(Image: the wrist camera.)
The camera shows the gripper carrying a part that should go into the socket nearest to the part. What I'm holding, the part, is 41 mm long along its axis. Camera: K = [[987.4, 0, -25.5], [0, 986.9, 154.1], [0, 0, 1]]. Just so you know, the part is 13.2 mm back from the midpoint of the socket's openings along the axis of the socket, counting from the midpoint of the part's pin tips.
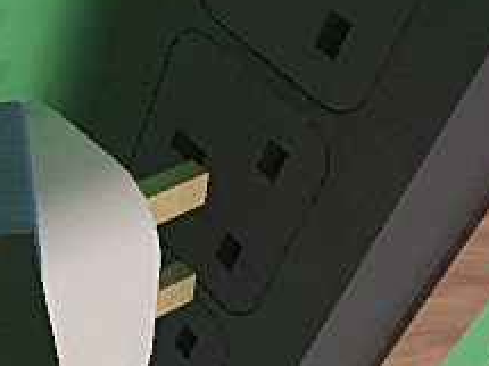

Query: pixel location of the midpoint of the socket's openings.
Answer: [214, 174]

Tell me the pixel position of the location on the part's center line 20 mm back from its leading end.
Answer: [64, 243]

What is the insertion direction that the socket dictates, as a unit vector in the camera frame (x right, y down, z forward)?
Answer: [0.84, -0.21, 0.49]

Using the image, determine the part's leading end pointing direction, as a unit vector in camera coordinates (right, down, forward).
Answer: [0.86, -0.33, 0.39]

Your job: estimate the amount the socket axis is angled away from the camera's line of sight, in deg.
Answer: 48°

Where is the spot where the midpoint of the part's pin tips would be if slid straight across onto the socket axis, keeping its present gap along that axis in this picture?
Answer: [159, 191]

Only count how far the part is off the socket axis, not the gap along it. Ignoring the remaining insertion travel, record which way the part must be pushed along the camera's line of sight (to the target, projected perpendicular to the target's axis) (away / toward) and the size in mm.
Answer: Toward, 1.2 mm

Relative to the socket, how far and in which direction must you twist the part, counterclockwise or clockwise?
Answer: Twist it 9° clockwise.

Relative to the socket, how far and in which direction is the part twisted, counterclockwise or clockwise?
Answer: It's twisted 9° counterclockwise.

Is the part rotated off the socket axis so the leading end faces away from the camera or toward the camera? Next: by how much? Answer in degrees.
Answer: Toward, 7°

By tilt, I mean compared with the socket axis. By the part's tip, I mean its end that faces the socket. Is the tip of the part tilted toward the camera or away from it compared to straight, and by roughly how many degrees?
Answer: Toward the camera, 7°

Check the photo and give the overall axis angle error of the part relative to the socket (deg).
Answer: 9°
